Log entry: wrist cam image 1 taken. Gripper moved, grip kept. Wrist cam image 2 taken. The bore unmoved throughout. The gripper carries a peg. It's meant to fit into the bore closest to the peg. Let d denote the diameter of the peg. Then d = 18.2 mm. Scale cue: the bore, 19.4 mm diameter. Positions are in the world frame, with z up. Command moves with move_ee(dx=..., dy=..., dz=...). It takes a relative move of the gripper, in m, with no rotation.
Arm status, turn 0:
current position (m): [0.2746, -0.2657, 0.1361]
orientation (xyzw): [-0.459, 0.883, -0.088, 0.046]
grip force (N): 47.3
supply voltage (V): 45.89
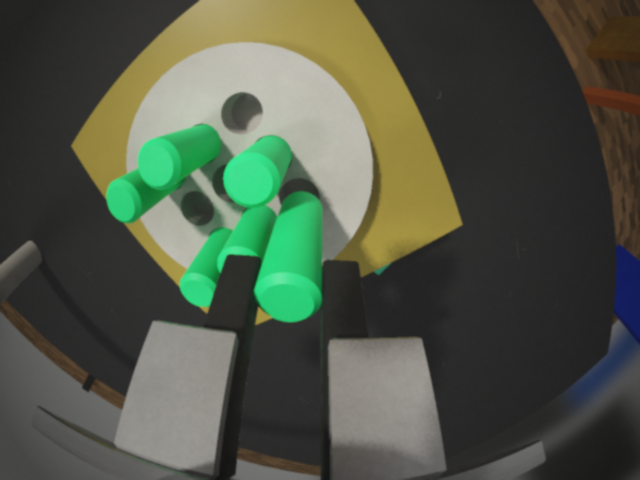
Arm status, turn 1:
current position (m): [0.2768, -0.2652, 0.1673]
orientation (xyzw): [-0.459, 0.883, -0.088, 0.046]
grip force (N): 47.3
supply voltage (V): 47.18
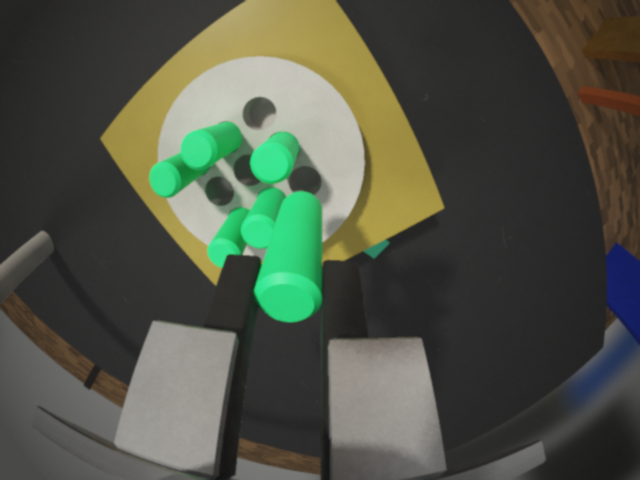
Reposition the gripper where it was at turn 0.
move_ee(dx=-0.0022, dy=-0.0005, dz=-0.0312)
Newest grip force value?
47.3 N
